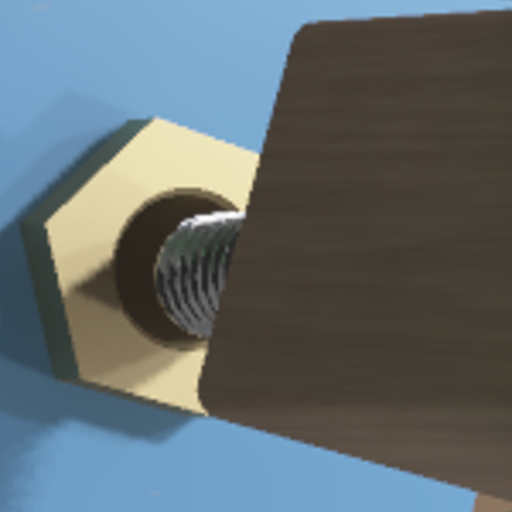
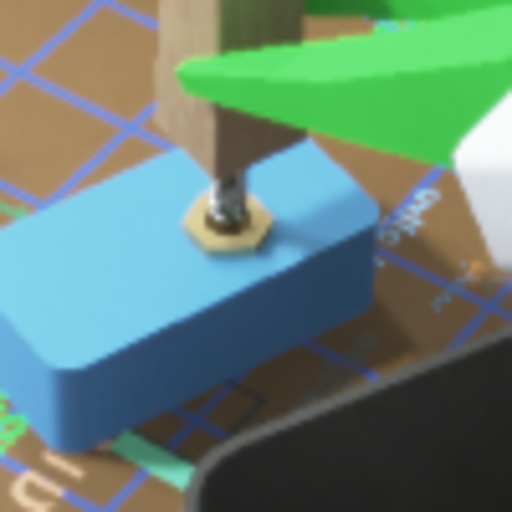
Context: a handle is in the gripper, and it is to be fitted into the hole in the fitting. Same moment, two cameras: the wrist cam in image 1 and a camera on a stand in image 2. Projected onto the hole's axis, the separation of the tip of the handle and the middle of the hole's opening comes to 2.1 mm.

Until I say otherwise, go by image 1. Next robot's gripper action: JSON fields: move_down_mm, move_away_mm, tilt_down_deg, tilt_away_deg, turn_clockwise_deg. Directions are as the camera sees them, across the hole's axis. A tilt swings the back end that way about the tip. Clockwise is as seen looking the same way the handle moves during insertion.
{"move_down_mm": -0.5, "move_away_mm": -0.2, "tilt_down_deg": 0, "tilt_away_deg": 0, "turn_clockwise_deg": 0}
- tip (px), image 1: (209, 276)
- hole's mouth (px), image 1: (189, 269)
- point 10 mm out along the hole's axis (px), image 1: (275, 265)
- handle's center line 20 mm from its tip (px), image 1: (391, 269)
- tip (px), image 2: (229, 210)
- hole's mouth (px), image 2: (228, 219)
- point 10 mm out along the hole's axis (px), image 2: (228, 184)
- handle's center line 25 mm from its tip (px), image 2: (230, 121)
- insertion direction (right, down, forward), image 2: [-0.01, 0.66, 0.75]
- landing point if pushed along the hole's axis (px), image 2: (229, 217)
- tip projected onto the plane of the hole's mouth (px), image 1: (192, 277)
